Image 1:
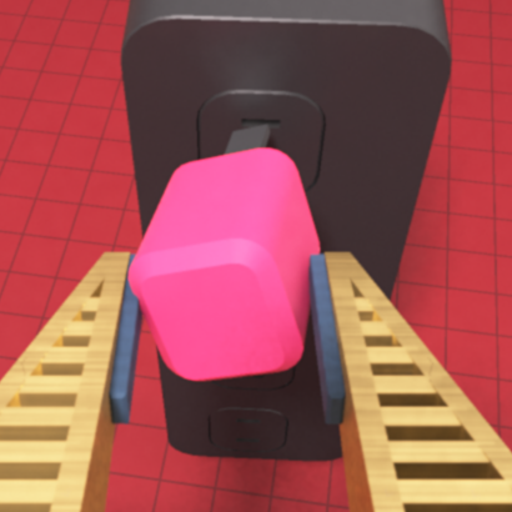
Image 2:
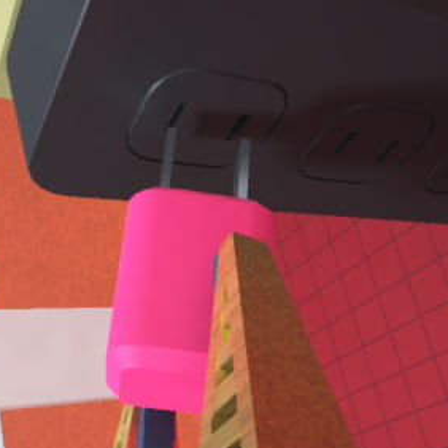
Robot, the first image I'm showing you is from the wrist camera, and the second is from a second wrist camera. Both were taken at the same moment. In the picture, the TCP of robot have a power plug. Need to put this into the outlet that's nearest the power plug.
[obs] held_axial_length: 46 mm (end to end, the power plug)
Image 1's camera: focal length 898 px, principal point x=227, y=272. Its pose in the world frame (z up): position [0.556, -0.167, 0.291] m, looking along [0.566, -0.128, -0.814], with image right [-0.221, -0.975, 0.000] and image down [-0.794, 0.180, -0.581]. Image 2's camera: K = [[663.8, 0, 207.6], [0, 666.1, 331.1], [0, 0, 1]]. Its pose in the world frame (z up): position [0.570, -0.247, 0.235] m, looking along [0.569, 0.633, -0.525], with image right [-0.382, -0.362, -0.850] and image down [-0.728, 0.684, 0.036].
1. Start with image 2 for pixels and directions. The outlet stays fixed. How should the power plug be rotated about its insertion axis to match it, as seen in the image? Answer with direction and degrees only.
clockwise 20 degrees

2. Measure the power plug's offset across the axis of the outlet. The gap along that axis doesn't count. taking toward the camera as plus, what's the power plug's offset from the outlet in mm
+1.8 mm

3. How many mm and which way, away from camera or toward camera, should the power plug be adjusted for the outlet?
1.8 mm away from the camera.

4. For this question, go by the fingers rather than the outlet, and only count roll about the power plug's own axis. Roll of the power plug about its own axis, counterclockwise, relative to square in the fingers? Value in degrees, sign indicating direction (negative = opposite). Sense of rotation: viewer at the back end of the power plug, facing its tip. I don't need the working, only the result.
+18

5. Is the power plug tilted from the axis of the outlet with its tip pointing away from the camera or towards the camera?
Away

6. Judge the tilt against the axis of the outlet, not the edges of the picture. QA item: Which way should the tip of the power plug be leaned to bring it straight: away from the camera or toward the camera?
The tip should be leaned 7° toward the camera.

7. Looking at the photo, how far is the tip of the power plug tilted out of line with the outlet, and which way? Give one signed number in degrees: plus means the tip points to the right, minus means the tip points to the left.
19°

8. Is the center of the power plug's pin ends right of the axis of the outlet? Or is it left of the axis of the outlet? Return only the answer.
Left
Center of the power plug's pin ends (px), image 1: x=262, y=162
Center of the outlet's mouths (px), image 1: x=259, y=148
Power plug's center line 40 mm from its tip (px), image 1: x=221, y=297
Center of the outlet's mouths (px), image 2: x=208, y=123
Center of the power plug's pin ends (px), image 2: x=206, y=143
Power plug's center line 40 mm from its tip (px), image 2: x=186, y=355
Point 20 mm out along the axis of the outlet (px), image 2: x=240, y=214
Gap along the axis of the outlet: 5.5 mm
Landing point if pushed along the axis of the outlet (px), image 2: x=198, y=119
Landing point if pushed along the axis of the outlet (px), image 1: x=263, y=139

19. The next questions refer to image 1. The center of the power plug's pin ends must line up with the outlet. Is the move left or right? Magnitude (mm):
Left, 0.5 mm
